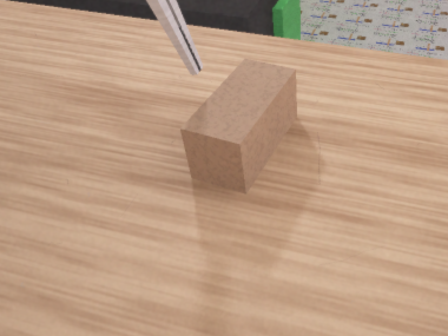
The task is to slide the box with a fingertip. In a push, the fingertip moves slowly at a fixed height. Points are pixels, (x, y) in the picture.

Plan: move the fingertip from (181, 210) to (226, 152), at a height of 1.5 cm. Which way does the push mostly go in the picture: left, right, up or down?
up

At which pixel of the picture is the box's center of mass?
(245, 121)

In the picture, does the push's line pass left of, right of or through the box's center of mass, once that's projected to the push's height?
Through it

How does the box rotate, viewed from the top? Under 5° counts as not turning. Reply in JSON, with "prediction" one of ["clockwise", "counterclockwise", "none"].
{"prediction": "none"}
